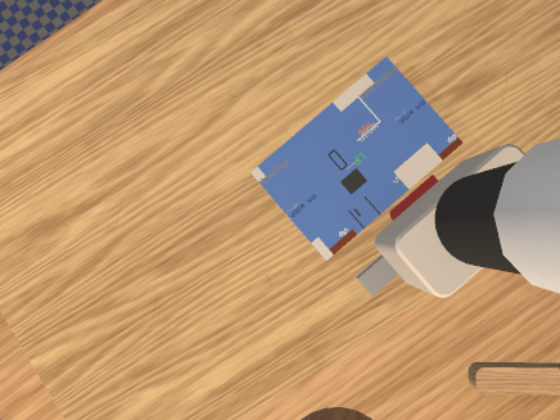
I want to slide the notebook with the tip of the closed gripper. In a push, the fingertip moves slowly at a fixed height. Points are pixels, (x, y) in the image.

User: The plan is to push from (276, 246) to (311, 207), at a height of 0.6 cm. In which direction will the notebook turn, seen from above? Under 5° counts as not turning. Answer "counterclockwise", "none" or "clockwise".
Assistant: none
